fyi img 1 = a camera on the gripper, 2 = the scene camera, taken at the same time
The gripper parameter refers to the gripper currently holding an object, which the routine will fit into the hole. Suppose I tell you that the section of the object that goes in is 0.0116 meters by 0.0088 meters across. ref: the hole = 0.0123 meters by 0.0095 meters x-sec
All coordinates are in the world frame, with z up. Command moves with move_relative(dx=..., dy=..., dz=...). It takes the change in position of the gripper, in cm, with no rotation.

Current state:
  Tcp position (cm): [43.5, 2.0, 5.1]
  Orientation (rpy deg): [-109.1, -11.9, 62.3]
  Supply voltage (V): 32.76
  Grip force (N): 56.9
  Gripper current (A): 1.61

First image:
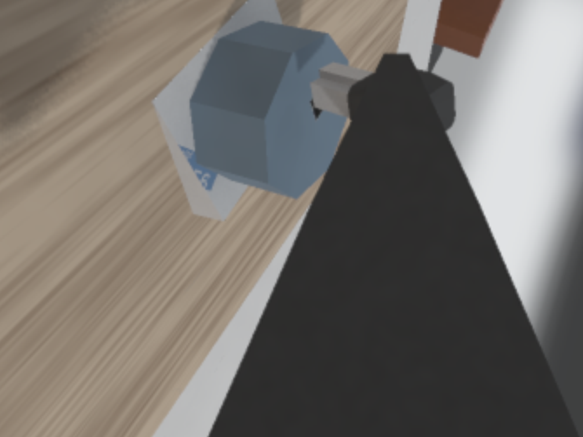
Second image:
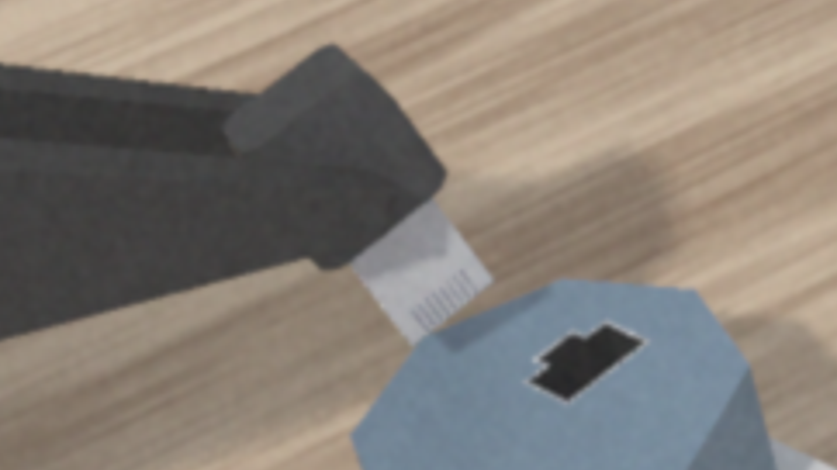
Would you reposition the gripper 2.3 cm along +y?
move_relative(dx=0.0, dy=2.3, dz=0.0)
